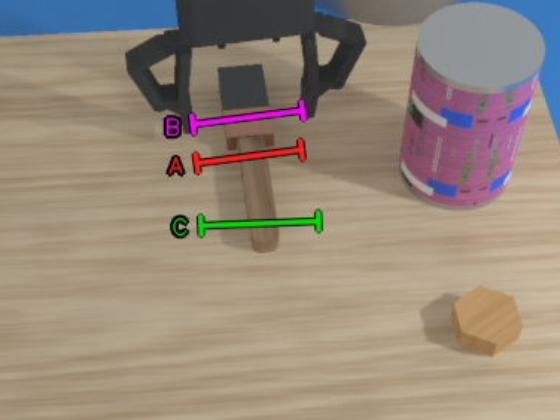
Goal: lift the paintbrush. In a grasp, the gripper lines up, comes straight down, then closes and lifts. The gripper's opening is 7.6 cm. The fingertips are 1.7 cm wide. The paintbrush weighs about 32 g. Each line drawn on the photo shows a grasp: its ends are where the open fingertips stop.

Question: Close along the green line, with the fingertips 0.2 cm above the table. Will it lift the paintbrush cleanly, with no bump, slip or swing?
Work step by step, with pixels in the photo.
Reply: Open fingertips: [200, 225] and [318, 221]
Way in: clear.
The fingers overlap it by 1.0 cm from their tips.
Width at the pads: 1.8 cm
Once gripped, the pads press on it head-on.
Weight: about 32 g
Center of mass: [250, 142], 6.8 cm horizontally from the middle of where it's gripped
The pads can hold that.
Answer: Yes.
